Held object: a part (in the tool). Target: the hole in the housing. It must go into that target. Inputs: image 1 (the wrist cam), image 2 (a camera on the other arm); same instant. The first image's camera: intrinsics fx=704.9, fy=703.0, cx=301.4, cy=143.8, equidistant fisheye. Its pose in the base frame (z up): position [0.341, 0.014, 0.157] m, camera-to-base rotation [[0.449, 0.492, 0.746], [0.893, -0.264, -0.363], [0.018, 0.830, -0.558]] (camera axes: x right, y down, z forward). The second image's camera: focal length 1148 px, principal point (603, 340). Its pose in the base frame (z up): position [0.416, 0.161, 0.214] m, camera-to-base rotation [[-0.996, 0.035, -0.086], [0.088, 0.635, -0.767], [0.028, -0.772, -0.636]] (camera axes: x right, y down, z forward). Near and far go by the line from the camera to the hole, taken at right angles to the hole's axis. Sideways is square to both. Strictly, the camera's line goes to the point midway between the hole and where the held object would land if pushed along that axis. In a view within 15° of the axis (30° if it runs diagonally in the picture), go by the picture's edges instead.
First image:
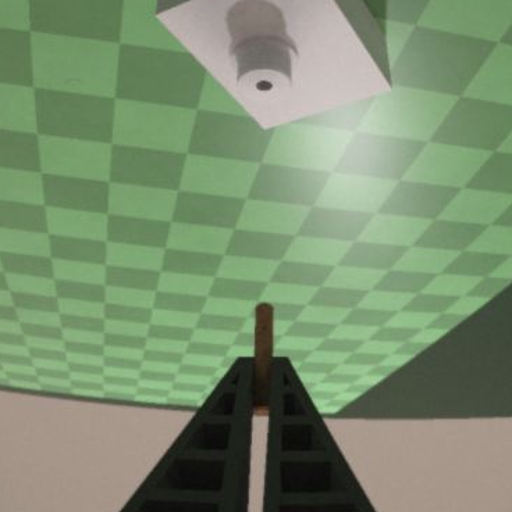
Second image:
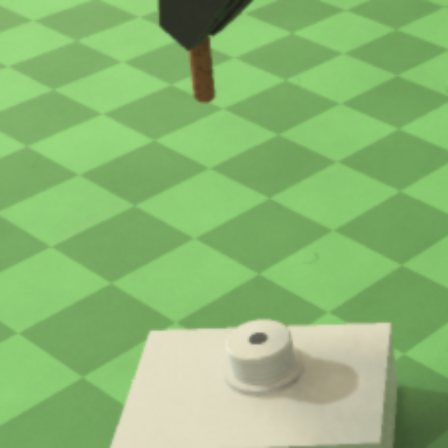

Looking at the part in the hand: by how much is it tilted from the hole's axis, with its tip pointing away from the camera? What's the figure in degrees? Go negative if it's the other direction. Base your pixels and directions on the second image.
3.8
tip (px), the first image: (264, 305)
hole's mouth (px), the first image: (264, 85)
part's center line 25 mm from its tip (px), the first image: (262, 405)
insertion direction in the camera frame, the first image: [-0.02, -0.83, 0.56]
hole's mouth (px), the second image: (258, 338)
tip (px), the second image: (204, 99)
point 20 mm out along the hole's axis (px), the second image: (244, 272)
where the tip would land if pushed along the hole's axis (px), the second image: (256, 340)
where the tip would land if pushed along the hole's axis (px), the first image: (266, 86)
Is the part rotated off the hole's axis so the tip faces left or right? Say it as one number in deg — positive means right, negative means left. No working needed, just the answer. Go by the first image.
1.1
